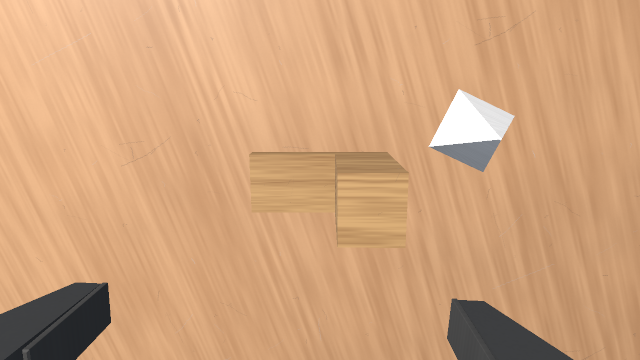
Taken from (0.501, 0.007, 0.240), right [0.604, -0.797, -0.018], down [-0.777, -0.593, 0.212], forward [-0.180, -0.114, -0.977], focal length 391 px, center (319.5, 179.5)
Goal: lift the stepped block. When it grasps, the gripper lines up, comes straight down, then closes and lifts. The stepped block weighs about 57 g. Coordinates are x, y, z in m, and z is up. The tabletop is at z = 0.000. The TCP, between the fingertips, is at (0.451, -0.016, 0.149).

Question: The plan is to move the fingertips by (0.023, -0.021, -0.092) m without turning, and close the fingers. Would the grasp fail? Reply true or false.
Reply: false
